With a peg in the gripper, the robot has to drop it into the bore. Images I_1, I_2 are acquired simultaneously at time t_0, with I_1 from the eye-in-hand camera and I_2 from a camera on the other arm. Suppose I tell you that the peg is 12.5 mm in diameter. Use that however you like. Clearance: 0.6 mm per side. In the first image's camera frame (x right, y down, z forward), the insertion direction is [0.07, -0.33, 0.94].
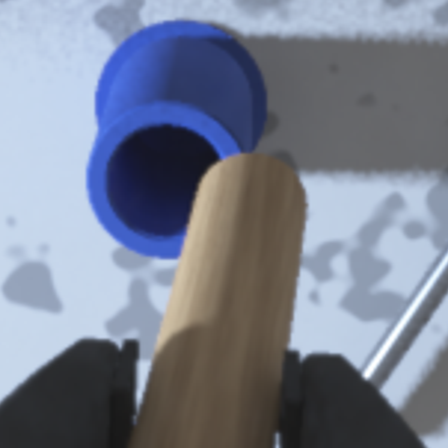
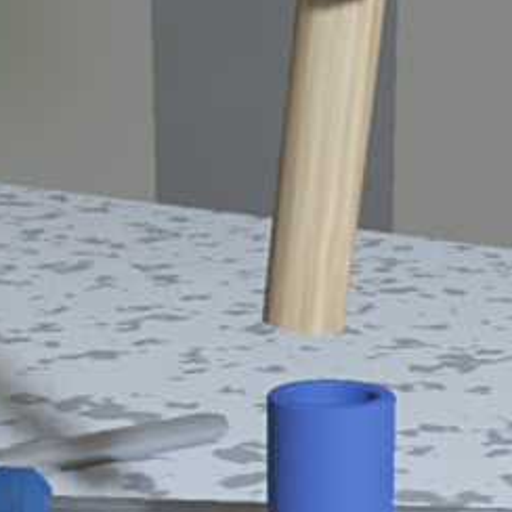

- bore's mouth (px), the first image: (167, 182)
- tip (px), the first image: (252, 204)
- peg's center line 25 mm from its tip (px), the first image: (233, 294)
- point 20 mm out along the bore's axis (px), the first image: (159, 232)
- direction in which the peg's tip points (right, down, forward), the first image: [0.13, -0.42, 0.90]
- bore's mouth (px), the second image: (331, 393)
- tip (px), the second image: (302, 323)
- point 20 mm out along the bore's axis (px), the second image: (332, 257)
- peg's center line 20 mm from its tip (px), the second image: (318, 190)
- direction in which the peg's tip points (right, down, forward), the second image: [-0.13, 0.91, 0.39]
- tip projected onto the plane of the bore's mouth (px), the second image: (302, 379)
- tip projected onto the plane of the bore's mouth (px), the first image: (252, 184)

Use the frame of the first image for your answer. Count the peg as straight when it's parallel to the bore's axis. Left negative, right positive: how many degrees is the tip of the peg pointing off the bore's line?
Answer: 3°

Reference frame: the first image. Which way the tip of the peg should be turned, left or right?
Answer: It should be turned to the left.

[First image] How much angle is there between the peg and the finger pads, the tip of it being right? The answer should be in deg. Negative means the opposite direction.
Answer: 3

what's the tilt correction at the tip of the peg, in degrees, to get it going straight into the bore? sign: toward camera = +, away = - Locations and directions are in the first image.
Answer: -6°

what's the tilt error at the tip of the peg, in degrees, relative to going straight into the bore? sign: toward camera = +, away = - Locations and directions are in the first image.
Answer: +6°

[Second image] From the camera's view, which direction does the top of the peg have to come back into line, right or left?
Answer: Left

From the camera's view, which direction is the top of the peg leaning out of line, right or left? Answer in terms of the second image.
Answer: Right
